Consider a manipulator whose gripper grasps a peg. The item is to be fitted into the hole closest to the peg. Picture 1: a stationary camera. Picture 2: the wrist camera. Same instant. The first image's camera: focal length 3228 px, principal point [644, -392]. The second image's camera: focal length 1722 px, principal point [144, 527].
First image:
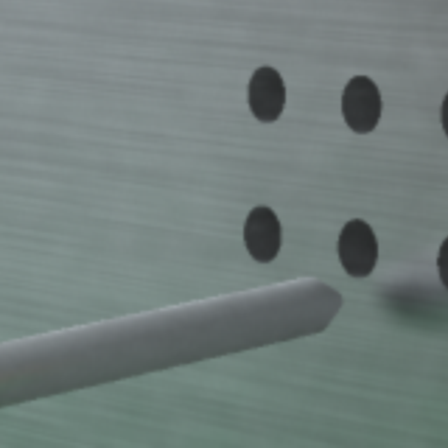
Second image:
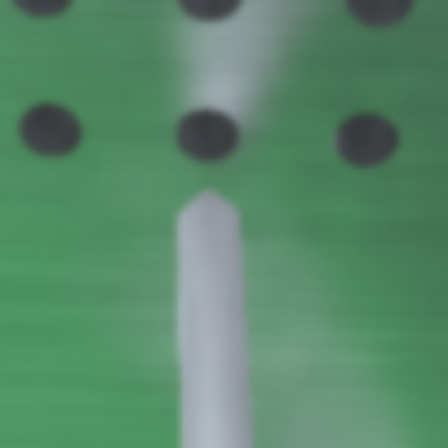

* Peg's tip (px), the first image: [335, 300]
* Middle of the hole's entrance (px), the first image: [357, 248]
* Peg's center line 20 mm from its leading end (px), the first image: [175, 336]
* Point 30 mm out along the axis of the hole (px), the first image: [97, 279]
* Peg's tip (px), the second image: [207, 199]
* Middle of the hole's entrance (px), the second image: [207, 135]
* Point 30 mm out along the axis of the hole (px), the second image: [186, 379]
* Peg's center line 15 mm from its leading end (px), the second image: [212, 323]
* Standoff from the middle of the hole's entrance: 0.003 m
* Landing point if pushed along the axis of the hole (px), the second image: [209, 179]
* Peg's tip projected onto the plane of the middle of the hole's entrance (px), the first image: [358, 297]
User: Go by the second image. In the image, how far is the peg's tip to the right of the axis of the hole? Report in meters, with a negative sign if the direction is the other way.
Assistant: 0.001
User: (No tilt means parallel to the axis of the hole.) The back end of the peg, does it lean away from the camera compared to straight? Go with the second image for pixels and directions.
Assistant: Yes
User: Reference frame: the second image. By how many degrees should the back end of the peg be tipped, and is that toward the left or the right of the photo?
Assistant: 4°, toward the left.
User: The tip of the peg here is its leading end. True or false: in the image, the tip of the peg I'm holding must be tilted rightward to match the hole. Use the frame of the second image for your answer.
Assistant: True
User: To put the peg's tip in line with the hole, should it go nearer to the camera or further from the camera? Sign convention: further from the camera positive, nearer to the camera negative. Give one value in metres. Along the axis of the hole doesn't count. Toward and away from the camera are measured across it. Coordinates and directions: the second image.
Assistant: -0.004
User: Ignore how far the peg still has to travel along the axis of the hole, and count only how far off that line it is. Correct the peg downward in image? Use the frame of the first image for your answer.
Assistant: No
